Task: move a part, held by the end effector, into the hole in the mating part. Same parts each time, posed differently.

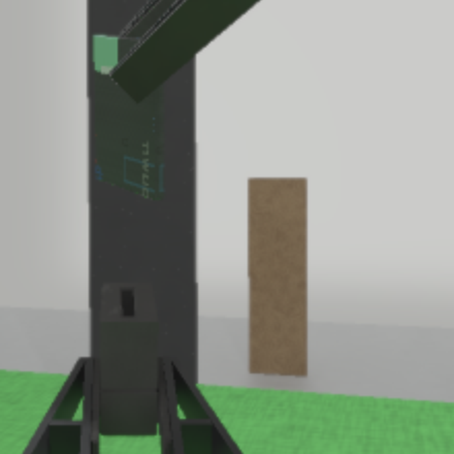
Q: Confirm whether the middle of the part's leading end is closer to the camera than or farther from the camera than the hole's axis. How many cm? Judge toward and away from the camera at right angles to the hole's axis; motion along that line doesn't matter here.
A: 0.01 cm farther
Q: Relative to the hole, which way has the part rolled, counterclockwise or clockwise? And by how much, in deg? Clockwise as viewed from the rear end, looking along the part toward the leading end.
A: 31° counterclockwise
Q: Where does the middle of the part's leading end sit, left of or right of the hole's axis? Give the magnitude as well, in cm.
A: 0.00 cm
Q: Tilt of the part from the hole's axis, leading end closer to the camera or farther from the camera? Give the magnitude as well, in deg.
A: 7° farther

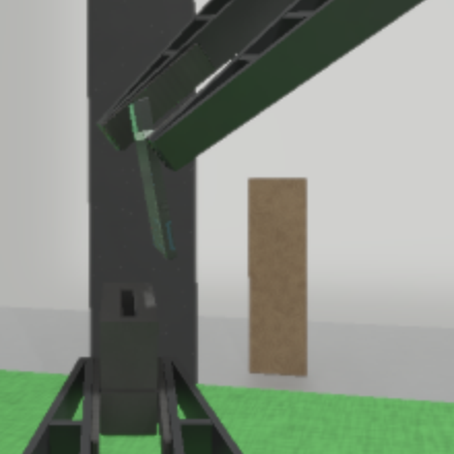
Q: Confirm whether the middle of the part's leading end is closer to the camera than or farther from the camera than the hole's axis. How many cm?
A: 0.42 cm closer
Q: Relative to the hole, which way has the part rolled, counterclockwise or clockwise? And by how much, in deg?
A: 4° counterclockwise
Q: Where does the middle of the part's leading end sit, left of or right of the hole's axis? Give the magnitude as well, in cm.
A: 0.79 cm right
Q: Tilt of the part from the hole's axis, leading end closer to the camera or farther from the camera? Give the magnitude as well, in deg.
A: 3° closer

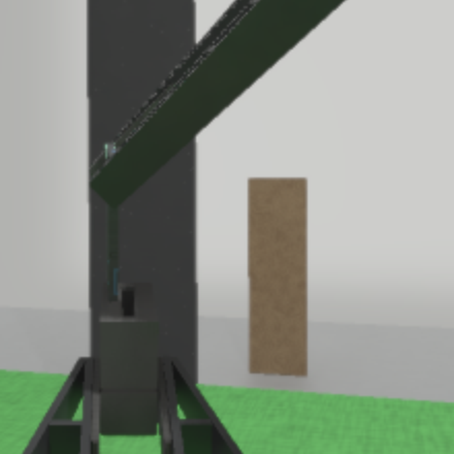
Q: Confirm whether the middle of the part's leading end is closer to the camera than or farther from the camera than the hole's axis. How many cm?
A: 1.02 cm farther
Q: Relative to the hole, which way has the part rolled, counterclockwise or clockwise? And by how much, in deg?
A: 2° counterclockwise
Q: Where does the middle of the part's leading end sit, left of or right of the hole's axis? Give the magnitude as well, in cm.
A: 0.36 cm left
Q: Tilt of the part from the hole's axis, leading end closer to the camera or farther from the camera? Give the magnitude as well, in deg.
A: 2° farther

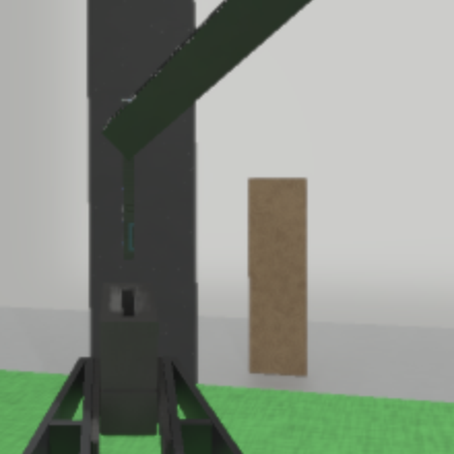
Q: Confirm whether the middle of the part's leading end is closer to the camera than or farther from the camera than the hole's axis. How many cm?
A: 0.00 cm
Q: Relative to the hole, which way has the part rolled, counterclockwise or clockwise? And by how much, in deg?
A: 0°
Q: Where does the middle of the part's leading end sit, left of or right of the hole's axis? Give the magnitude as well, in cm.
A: 0.00 cm
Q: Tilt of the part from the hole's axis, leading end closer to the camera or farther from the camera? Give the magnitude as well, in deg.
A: 0°
